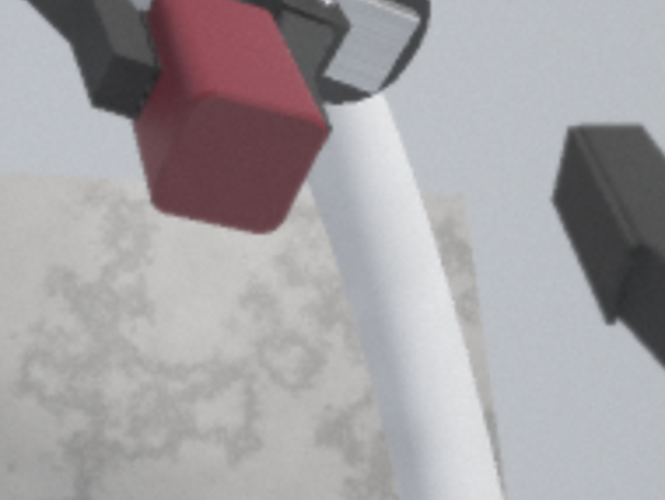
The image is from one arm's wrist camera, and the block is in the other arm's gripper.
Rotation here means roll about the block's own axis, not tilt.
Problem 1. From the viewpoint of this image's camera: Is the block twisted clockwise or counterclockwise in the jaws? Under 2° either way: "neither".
Counterclockwise
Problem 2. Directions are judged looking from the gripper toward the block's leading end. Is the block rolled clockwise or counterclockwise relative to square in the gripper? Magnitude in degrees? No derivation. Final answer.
4° clockwise
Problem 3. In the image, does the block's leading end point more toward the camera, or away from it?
Toward
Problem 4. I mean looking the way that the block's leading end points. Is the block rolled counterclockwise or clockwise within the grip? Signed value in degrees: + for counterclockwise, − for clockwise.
-4
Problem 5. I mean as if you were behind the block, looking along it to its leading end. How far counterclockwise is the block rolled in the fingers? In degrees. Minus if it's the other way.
-4
